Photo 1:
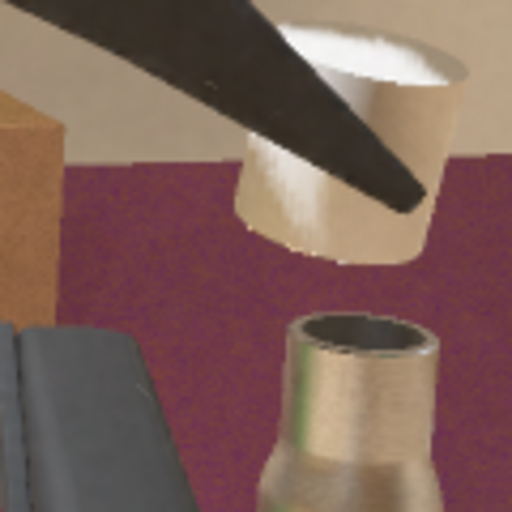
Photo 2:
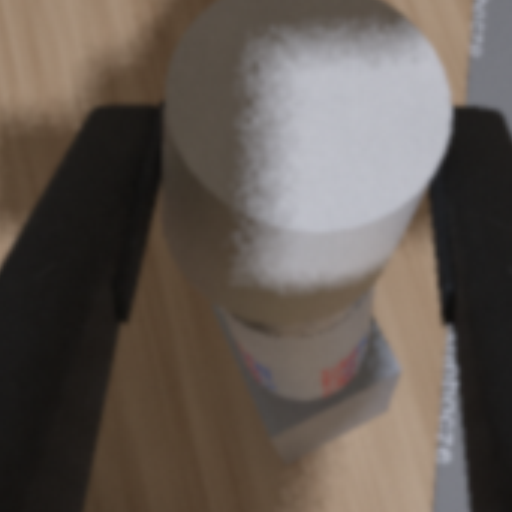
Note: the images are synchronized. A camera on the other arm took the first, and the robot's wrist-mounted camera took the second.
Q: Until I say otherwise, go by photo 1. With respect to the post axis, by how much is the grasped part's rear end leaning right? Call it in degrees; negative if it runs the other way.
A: +8.9

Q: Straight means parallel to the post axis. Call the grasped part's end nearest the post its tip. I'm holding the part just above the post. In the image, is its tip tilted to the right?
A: No
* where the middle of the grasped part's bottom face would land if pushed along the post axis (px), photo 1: [318, 331]
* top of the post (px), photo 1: [363, 332]
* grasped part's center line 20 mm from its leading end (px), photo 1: [364, 75]
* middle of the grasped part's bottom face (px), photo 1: [327, 226]

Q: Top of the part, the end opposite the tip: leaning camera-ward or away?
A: Camera-ward
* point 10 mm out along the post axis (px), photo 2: [279, 163]
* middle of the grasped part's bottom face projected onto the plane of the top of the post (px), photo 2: [286, 241]

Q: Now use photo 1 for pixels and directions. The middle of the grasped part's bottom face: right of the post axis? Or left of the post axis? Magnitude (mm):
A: left, 5 mm

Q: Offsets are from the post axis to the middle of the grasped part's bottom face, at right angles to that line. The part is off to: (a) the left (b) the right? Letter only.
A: a
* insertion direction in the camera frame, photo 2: [0.01, 0.44, 0.90]
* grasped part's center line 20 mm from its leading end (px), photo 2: [305, 112]

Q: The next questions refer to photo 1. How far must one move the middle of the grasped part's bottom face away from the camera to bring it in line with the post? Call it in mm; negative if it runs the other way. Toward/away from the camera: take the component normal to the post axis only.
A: +2

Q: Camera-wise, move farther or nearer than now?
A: Farther
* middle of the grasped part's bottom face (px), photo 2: [281, 207]
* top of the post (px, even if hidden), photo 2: [283, 191]
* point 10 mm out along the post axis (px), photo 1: [369, 255]

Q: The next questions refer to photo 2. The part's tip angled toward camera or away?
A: toward

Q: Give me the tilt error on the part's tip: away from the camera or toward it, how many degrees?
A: Toward the camera, 6.0°
